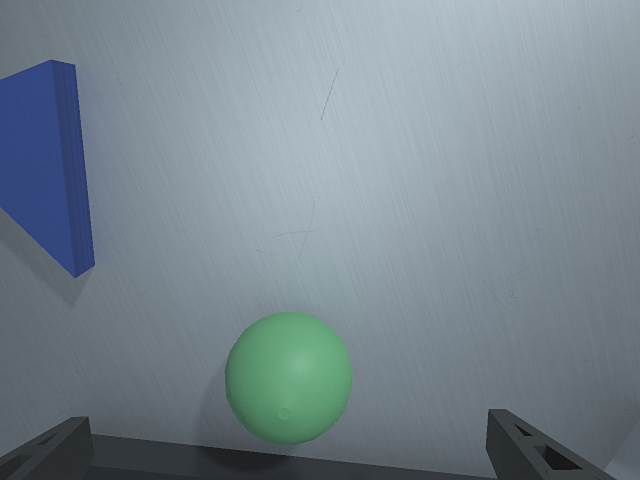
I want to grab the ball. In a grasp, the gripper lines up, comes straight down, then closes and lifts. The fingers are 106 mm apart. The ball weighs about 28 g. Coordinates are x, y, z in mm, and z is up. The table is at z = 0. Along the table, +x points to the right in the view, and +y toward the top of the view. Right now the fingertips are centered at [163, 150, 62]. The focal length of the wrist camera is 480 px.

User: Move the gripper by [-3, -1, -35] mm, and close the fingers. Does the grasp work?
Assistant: Yes

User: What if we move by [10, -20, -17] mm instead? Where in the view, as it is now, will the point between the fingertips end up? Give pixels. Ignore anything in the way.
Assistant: [326, 454]

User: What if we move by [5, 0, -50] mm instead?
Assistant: [310, 346]

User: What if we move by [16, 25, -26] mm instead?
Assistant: [345, 308]
